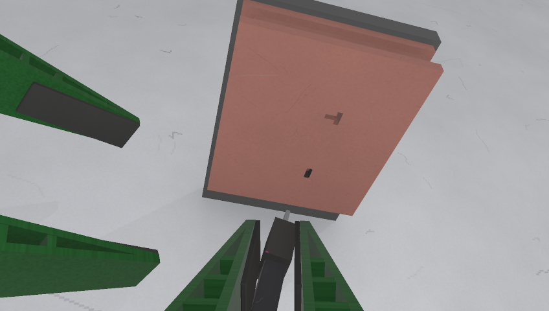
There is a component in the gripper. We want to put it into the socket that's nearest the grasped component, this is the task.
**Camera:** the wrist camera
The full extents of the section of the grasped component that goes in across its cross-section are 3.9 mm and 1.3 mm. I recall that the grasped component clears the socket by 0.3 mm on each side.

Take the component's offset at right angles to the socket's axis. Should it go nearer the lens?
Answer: Yes
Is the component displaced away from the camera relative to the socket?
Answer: Yes
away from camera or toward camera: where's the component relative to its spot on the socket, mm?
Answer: away from camera, 3.9 mm
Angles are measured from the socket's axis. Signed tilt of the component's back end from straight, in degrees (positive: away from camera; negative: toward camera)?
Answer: -15°
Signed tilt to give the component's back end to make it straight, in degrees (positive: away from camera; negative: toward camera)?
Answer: +15°
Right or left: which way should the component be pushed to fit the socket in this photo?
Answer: It should be pushed to the right.
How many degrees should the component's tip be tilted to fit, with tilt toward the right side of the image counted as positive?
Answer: -7°
